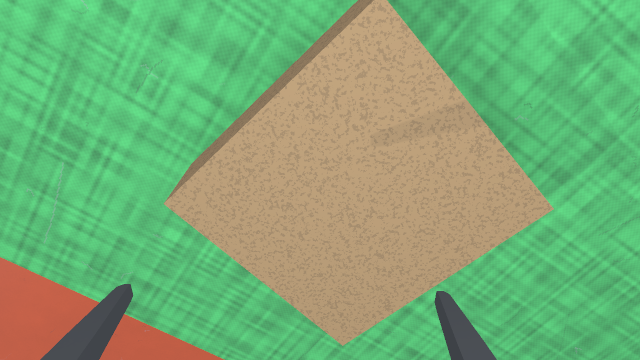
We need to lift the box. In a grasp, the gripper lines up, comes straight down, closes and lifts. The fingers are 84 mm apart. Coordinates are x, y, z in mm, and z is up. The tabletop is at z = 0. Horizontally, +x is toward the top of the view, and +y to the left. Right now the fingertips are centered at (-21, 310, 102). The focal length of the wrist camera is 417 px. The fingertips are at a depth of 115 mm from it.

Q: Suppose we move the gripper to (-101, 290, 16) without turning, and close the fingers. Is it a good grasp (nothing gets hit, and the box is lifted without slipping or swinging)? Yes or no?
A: No

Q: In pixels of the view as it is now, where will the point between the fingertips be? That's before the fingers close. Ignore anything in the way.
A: (339, 298)

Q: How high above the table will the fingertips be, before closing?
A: 16 mm
